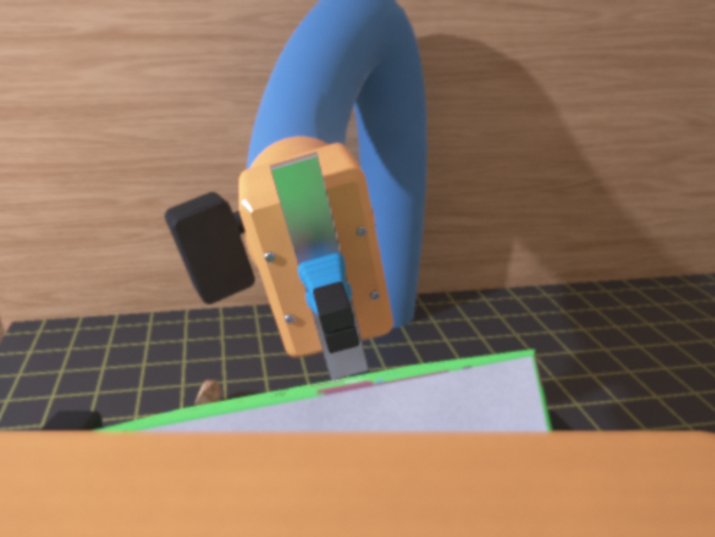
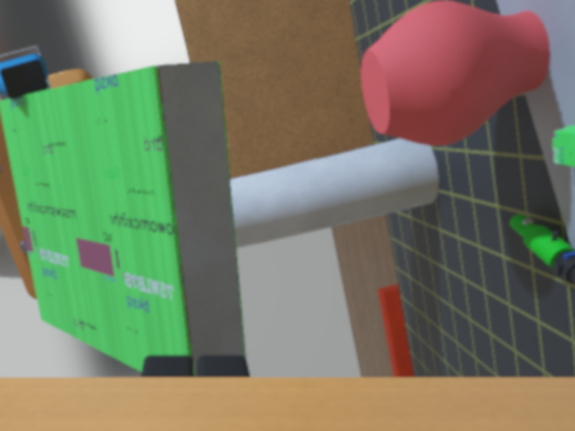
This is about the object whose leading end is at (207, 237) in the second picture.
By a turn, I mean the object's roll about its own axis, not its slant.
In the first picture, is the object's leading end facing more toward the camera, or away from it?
Away
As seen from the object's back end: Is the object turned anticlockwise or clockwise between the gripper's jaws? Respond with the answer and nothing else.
Anticlockwise
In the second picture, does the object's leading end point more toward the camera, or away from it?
Toward
